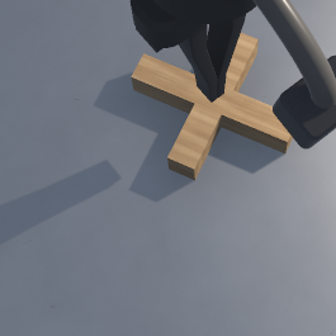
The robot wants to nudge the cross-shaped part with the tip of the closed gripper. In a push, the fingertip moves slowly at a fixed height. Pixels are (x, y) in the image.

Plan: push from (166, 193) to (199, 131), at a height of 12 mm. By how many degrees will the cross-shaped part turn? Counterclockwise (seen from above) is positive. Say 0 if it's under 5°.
0
